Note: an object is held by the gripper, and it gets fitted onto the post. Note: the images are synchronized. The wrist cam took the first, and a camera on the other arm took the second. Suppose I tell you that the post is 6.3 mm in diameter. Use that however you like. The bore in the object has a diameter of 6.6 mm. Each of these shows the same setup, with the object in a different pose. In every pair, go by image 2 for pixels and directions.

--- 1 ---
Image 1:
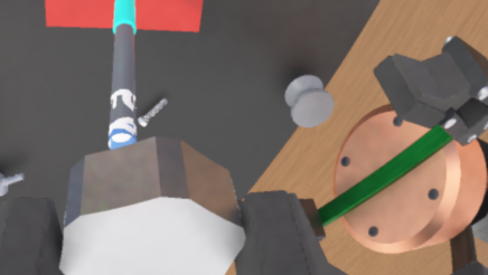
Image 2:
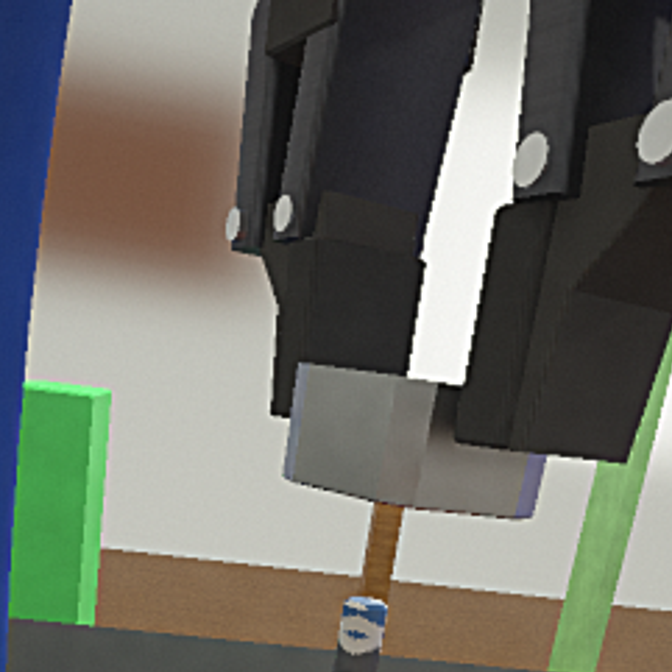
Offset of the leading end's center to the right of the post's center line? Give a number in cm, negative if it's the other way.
+0.31
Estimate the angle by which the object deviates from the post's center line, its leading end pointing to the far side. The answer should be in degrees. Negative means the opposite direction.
+1

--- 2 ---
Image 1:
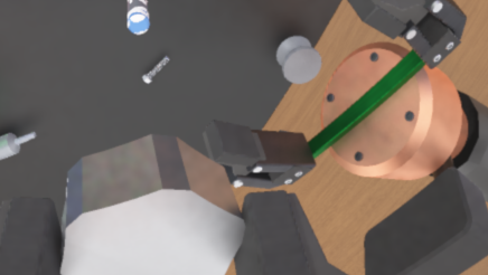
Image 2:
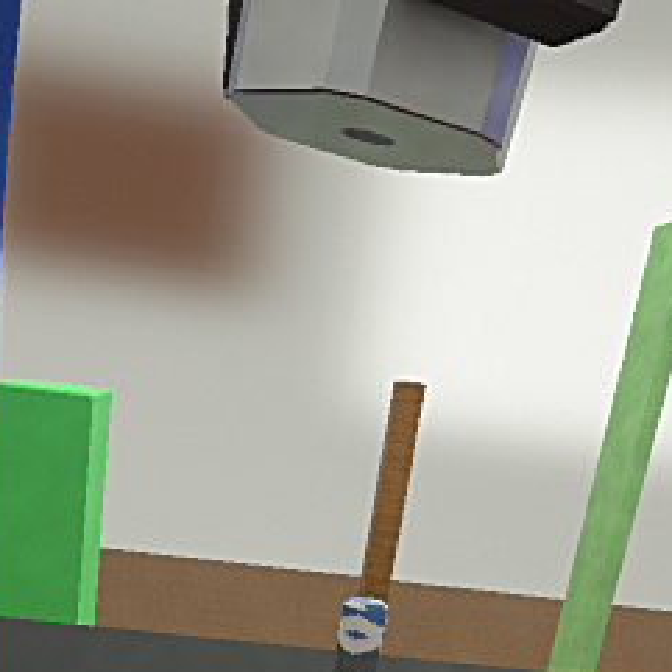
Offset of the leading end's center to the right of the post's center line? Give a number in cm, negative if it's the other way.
-0.93
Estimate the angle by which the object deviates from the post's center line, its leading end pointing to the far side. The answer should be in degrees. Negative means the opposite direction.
+2

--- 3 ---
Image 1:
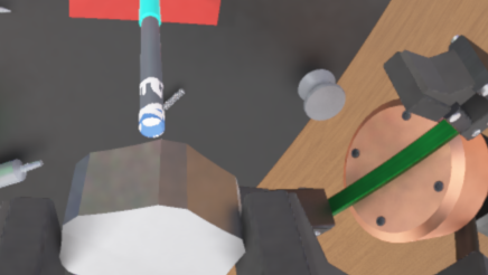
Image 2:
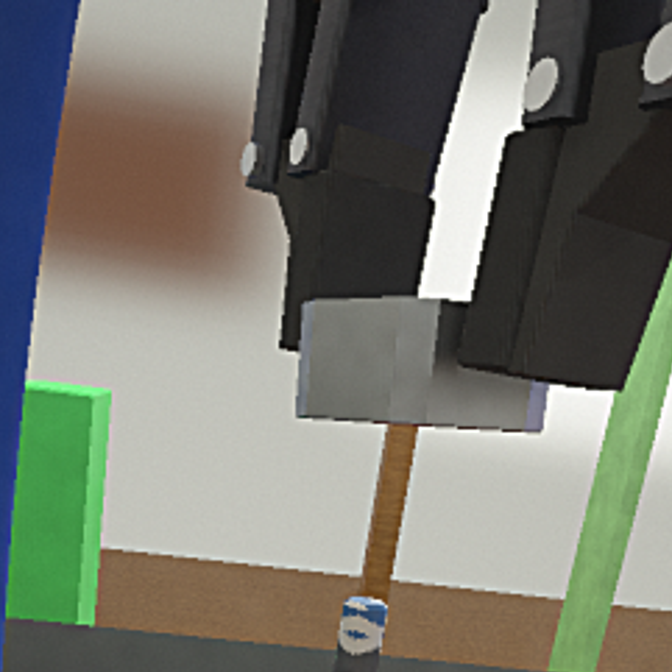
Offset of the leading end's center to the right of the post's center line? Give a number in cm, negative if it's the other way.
+0.29
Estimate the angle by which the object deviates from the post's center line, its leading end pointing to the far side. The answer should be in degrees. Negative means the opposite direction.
-1

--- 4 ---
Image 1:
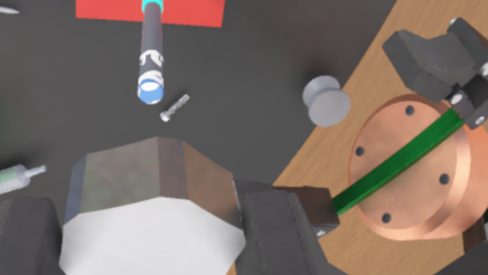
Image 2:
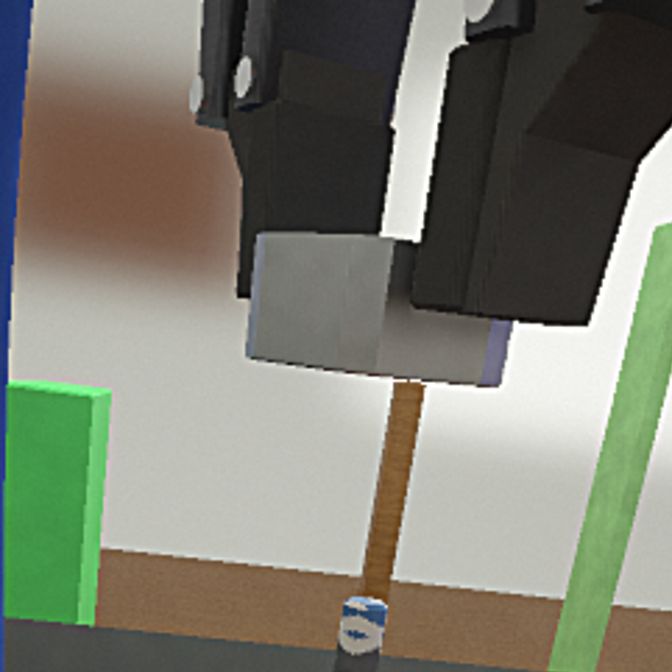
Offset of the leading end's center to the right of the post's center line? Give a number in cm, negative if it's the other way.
-0.39
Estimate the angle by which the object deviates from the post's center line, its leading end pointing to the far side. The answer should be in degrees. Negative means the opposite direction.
+3

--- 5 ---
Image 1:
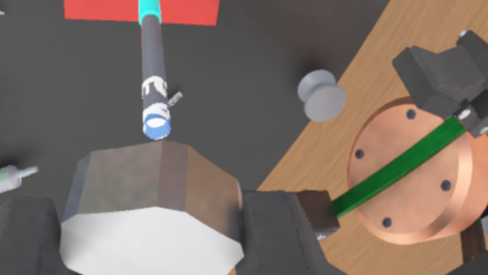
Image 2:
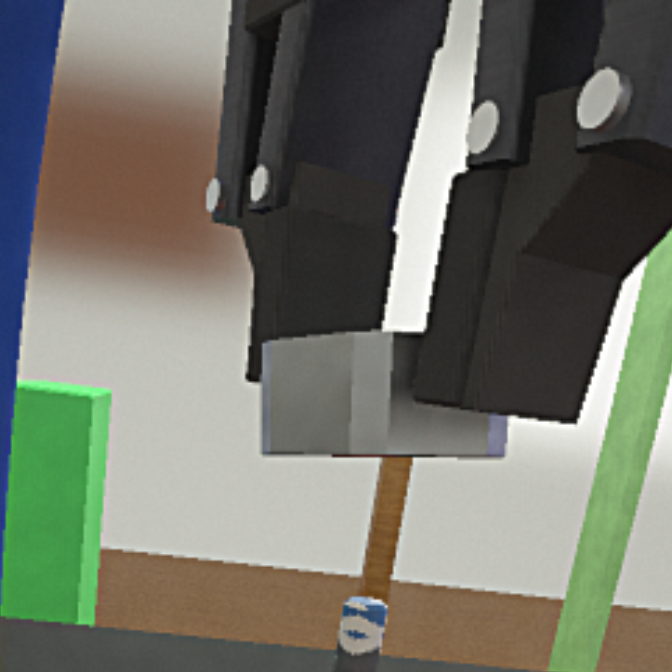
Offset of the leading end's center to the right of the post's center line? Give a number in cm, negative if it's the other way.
-0.09
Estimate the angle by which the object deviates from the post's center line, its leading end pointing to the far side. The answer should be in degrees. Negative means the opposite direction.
-3
